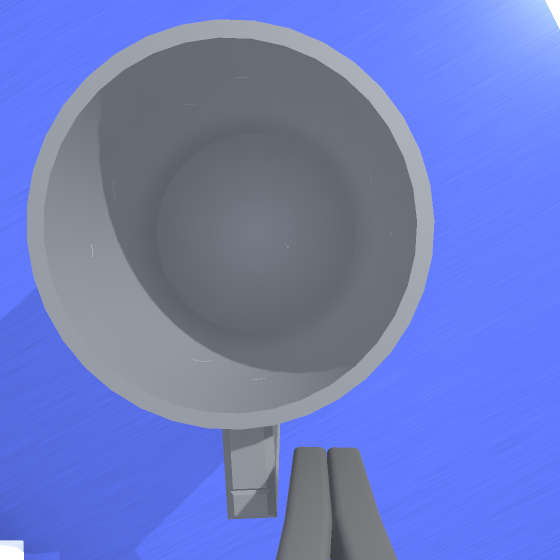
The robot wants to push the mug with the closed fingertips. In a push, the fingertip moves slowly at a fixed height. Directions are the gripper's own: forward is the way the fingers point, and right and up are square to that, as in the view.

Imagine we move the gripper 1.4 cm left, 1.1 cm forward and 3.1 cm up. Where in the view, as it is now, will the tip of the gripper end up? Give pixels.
(267, 337)

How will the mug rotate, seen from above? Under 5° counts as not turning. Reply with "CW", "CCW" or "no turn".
no turn
